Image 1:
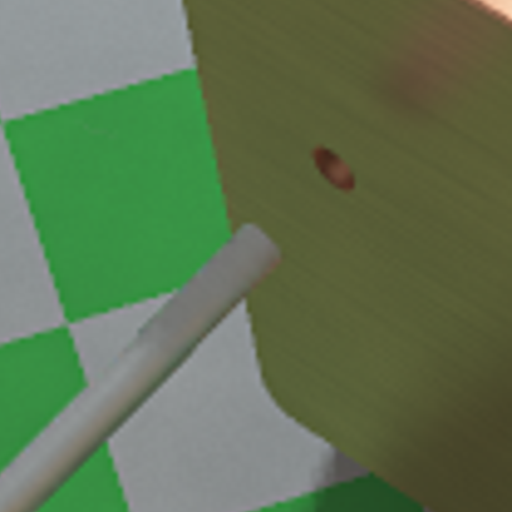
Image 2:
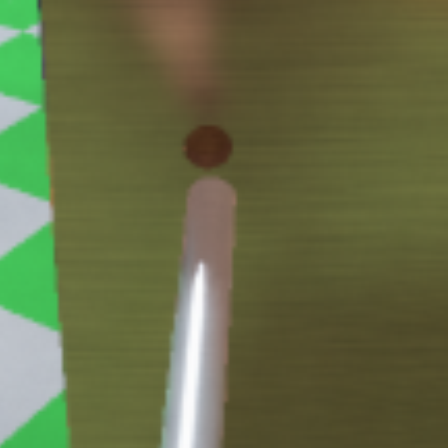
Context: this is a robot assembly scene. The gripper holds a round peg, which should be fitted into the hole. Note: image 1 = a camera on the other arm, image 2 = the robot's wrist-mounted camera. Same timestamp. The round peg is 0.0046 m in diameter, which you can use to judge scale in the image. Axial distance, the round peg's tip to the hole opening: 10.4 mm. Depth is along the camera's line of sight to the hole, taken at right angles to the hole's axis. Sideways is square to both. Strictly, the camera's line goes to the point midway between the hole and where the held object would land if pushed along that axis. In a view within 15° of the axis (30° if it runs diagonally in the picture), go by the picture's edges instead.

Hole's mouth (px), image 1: (334, 169)
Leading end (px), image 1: (263, 242)
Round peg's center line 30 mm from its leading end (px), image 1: (36, 474)
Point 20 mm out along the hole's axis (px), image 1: (197, 314)
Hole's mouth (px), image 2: (208, 147)
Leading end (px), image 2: (211, 197)
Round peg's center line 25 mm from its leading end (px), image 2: (196, 388)
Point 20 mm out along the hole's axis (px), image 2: (215, 255)
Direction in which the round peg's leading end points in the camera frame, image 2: [0.08, -0.50, 0.86]
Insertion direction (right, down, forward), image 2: [0.00, -0.40, 0.92]
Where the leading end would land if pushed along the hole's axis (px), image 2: (208, 145)
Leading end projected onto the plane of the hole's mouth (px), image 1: (333, 167)
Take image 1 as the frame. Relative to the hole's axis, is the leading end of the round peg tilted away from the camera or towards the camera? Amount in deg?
Towards, 8 deg
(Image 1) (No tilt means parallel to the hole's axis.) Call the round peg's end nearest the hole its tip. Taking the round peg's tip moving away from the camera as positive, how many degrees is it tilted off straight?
-8°
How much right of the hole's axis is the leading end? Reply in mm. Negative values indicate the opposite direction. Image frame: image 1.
-0.1
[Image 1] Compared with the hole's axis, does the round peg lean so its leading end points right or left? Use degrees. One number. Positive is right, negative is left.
1
